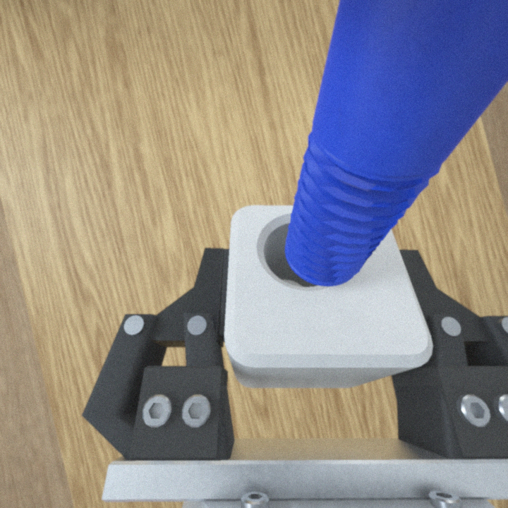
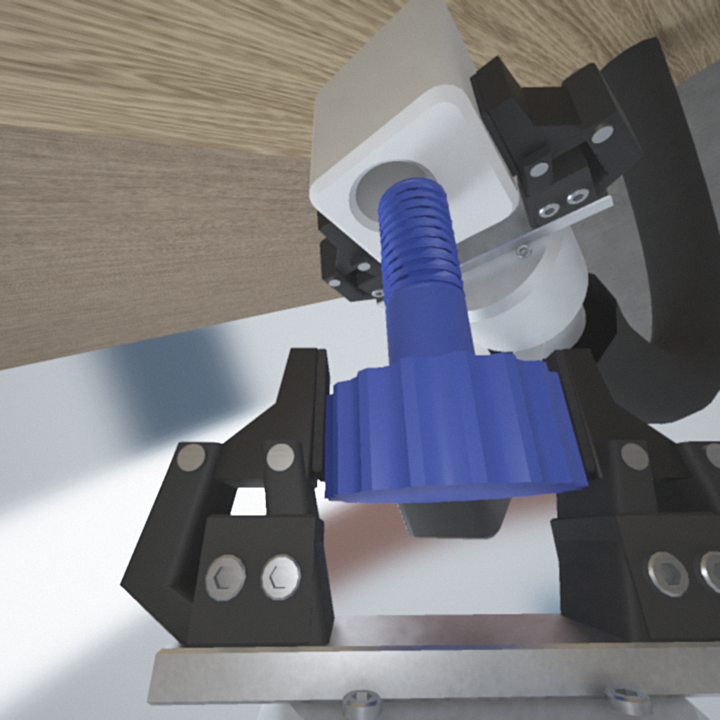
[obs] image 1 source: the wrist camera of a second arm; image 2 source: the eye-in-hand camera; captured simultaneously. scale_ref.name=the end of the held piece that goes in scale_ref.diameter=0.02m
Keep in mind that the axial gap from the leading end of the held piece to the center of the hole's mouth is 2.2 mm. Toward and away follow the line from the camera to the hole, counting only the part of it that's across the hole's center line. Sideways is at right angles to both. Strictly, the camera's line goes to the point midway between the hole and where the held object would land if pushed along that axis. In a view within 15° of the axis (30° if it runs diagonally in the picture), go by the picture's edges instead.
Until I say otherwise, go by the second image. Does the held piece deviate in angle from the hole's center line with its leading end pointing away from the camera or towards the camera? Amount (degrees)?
towards, 1 degree
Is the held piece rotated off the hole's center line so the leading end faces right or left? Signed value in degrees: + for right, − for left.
-1
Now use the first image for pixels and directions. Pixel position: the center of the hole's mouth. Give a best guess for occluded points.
(303, 247)
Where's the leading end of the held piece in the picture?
(321, 253)
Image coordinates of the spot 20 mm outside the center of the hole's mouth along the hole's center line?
(320, 193)
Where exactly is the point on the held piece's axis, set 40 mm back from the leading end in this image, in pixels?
(399, 86)
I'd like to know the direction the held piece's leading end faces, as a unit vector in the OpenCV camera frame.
[-0.02, 0.52, 0.85]
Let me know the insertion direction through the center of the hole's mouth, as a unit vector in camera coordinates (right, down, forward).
[-0.02, 0.54, 0.84]
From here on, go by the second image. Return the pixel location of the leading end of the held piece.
(412, 205)
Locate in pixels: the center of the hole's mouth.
(393, 200)
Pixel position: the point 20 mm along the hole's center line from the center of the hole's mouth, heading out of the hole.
(397, 255)
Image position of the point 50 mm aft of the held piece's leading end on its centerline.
(432, 368)
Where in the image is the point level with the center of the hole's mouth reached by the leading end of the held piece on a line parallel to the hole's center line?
(411, 199)
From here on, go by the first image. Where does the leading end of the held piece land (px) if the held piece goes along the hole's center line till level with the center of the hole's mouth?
(319, 257)
